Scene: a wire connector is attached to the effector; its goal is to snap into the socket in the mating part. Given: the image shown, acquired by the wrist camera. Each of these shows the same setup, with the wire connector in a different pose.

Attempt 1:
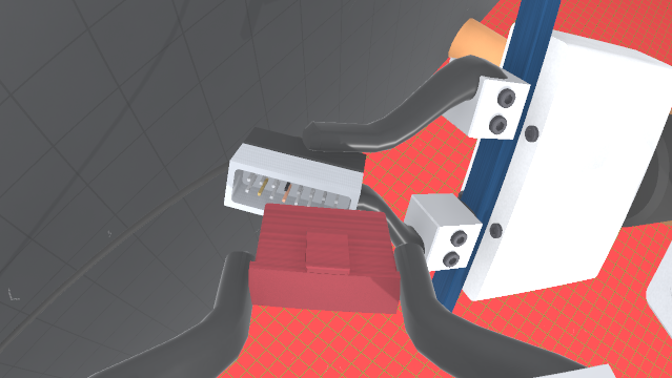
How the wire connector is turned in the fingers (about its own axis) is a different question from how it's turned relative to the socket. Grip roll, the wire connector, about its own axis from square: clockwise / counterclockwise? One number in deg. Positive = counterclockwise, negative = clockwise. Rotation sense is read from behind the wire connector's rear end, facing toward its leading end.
-8

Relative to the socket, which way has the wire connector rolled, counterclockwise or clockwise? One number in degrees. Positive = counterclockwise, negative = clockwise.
+6

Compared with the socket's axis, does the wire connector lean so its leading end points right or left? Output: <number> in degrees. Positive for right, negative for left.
-8

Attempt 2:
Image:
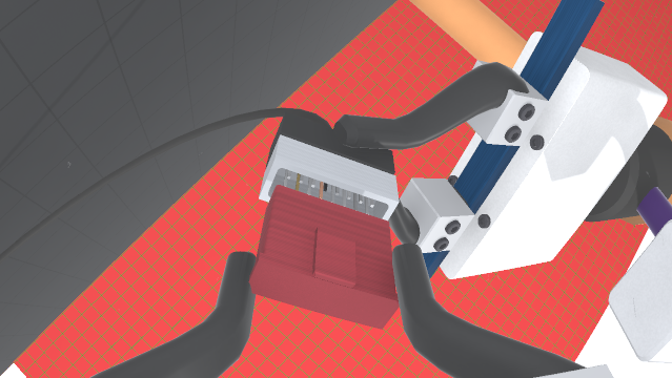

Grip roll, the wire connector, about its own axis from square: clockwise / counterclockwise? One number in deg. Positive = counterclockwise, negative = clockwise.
-25

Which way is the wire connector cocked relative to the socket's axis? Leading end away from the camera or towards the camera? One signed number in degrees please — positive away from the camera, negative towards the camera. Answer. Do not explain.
0

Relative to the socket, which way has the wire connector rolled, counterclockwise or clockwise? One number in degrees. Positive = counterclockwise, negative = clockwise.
0

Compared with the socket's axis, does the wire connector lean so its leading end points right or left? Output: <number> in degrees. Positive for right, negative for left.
0

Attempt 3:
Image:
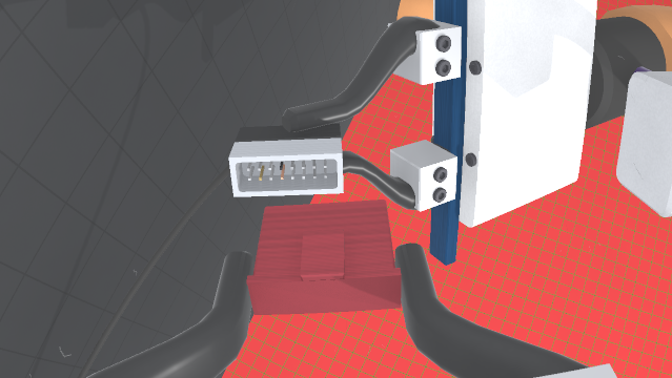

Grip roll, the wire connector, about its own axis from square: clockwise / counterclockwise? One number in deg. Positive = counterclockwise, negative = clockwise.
+2

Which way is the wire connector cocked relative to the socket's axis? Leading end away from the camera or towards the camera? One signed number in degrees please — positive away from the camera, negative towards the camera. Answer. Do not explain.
-7

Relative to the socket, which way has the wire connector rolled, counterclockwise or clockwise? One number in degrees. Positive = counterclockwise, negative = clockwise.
+2

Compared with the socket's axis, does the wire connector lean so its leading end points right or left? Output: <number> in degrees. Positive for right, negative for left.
+1

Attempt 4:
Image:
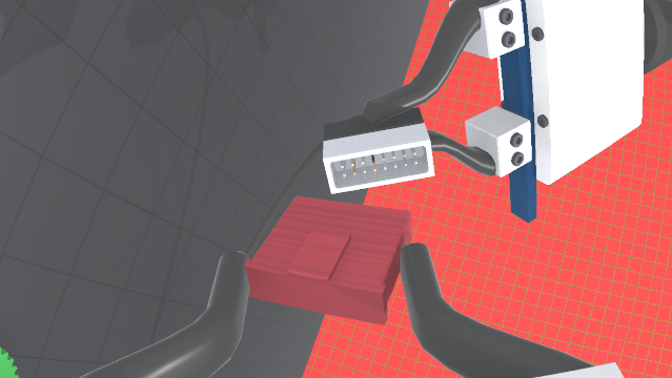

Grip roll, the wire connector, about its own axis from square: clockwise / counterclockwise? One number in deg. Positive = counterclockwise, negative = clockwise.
+4

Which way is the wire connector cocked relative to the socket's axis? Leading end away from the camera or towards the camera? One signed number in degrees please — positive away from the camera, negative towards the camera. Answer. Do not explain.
-3

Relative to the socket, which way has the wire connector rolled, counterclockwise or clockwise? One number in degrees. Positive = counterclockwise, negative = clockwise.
-6

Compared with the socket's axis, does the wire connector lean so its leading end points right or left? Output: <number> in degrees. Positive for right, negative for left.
+20

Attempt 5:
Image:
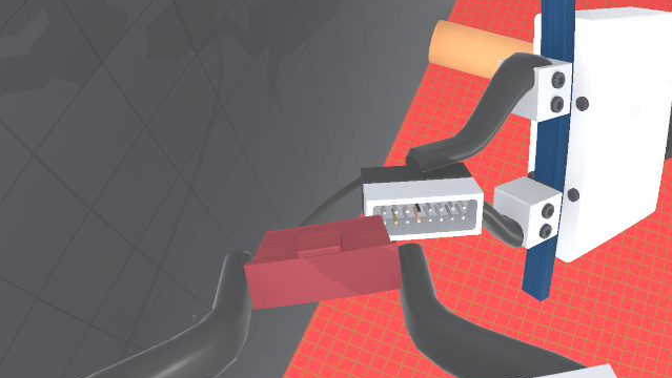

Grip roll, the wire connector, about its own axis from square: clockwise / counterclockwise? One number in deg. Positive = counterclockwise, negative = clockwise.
+6

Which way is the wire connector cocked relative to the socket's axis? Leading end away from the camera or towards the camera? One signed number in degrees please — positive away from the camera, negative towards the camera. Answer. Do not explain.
+13

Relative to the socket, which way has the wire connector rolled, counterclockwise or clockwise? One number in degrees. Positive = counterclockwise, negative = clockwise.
+6

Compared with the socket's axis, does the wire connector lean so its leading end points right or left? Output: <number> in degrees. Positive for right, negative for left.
-2
